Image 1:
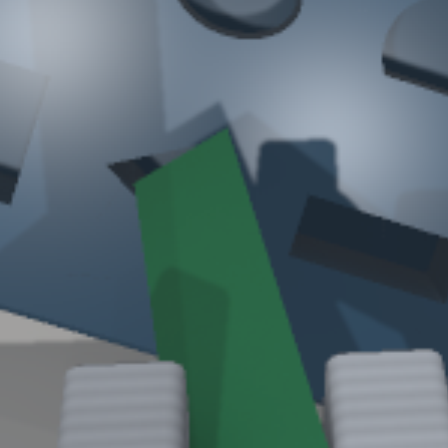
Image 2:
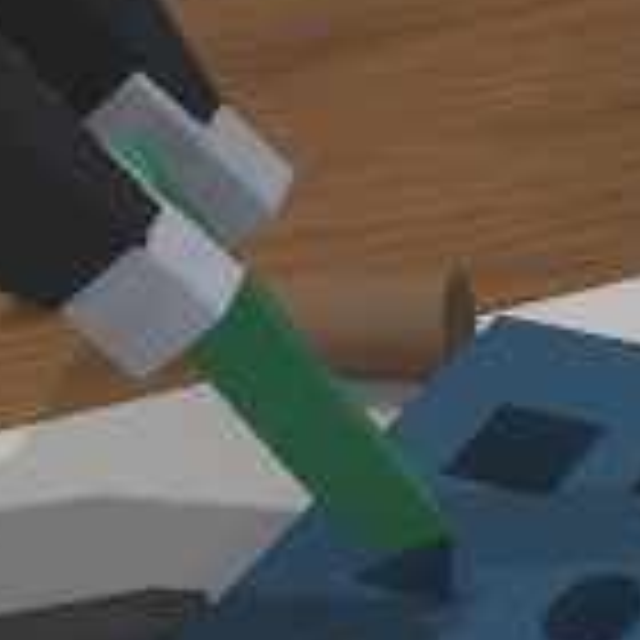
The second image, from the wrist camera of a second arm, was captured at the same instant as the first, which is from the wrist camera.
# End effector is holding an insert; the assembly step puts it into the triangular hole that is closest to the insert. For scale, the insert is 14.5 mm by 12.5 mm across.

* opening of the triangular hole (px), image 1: [174, 186]
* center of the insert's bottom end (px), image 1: [196, 178]
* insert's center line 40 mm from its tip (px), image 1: [243, 372]
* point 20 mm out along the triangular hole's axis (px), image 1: [163, 217]
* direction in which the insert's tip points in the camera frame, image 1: [-0.21, -0.42, 0.88]
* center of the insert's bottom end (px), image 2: [415, 525]
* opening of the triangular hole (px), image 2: [416, 569]
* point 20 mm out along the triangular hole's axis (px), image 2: [385, 458]
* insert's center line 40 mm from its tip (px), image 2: [244, 325]
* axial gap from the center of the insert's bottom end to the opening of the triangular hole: 11.2 mm
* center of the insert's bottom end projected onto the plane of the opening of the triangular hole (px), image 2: [432, 586]
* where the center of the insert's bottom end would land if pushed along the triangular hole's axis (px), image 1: [200, 163]
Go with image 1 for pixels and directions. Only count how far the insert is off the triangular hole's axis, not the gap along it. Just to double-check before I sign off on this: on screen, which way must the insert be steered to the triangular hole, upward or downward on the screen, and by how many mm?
Downward, 3.3 mm
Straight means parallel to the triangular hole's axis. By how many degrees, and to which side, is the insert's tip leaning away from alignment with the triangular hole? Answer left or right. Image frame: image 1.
9.1 degrees, left
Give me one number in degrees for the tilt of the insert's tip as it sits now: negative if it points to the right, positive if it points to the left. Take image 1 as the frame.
+9.1°
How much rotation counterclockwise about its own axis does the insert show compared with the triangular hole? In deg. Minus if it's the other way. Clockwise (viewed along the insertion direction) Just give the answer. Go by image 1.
+19.6
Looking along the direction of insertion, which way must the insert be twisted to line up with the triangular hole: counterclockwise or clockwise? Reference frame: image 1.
clockwise
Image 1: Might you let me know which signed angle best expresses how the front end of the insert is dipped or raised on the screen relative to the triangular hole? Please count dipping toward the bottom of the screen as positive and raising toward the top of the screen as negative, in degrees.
-18.8°
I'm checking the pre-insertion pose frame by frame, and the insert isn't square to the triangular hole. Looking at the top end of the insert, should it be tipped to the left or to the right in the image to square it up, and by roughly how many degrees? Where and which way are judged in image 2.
To the right, about 21.0°
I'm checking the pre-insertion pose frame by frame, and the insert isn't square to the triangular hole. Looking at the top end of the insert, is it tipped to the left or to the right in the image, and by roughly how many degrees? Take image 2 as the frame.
To the left, about 21.0°
